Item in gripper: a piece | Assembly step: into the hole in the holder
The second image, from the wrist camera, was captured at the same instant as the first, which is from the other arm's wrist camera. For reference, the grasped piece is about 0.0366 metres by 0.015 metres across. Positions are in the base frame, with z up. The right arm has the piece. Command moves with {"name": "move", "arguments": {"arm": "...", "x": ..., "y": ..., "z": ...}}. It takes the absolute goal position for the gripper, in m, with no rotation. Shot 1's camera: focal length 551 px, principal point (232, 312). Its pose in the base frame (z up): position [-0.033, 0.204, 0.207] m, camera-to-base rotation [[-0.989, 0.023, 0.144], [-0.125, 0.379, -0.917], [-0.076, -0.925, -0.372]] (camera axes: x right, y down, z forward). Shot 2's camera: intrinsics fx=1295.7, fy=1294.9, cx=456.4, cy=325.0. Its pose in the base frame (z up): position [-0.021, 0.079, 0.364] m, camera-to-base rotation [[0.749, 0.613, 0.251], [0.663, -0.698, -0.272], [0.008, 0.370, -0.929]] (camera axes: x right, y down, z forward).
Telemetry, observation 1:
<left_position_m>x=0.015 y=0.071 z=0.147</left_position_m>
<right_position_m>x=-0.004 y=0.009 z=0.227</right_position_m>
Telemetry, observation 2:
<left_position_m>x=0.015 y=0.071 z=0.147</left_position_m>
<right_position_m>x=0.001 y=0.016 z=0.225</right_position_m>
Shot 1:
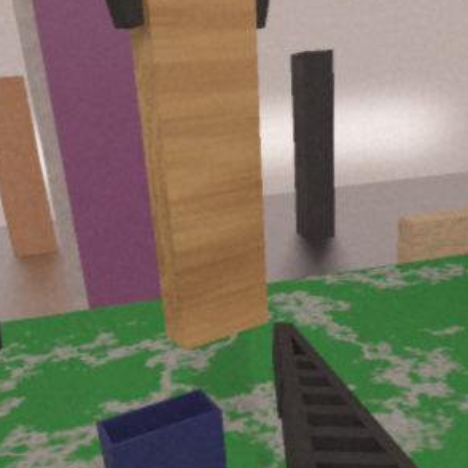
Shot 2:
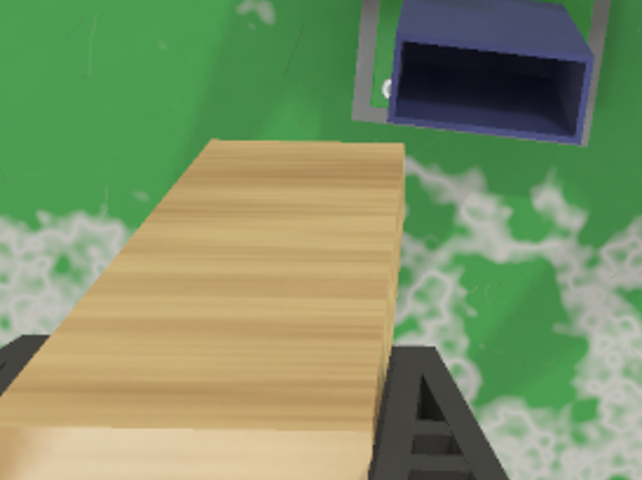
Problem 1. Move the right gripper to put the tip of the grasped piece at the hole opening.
{"name": "move", "arguments": {"arm": "right", "x": 0.018, "y": 0.050, "z": 0.207}}
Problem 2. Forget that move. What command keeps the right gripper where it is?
{"name": "move", "arguments": {"arm": "right", "x": 0.001, "y": 0.016, "z": 0.225}}
